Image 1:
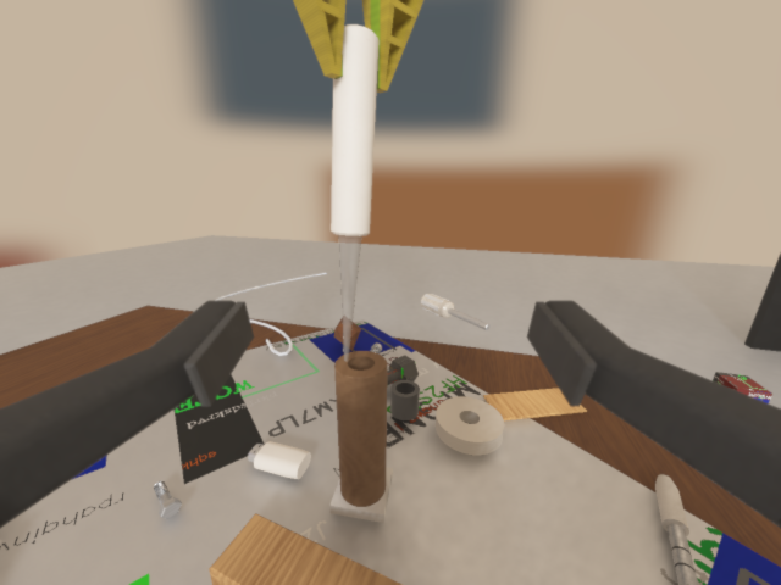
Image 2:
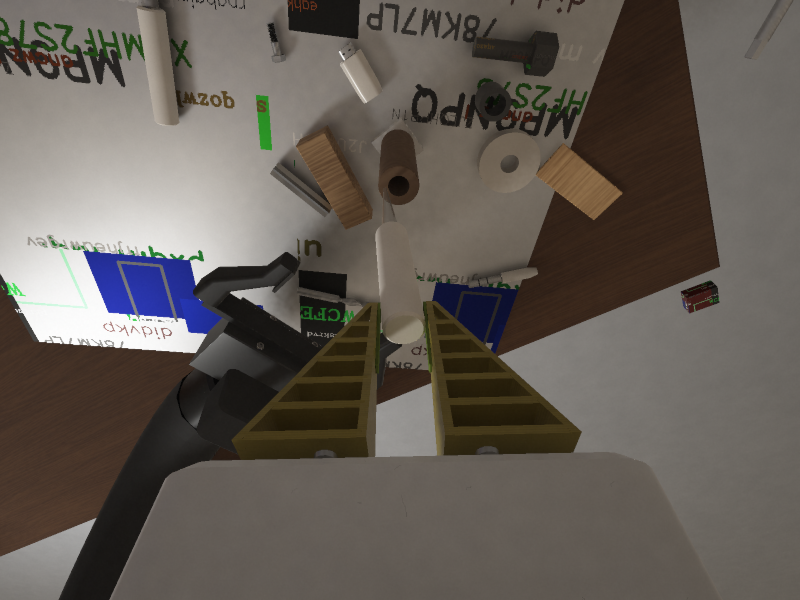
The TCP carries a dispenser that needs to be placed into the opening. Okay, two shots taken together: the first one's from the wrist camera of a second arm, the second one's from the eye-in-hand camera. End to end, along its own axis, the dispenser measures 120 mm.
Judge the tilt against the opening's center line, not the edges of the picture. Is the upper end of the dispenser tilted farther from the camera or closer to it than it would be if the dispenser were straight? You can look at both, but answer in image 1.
farther

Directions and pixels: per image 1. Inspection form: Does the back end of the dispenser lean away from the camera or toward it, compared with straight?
The back end leans 2° away from the camera.

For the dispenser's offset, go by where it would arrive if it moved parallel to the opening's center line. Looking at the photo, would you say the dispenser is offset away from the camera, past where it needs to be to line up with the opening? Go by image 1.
No

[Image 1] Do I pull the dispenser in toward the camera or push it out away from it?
Push it out away from the camera, 4.5 mm.

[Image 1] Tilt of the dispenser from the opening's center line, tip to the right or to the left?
Left

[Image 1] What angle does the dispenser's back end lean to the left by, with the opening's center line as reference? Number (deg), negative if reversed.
-3
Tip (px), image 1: [346, 360]
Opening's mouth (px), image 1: [361, 363]
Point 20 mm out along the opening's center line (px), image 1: [360, 322]
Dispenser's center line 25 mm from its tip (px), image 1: [348, 305]
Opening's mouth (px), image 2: [398, 186]
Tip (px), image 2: [384, 188]
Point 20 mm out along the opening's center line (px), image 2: [399, 200]
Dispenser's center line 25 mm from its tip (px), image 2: [387, 207]
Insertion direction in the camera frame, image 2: [-0.01, -0.61, 0.79]
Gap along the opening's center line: 4.4 mm
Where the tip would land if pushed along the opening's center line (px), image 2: [385, 185]
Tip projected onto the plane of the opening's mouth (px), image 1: [346, 369]
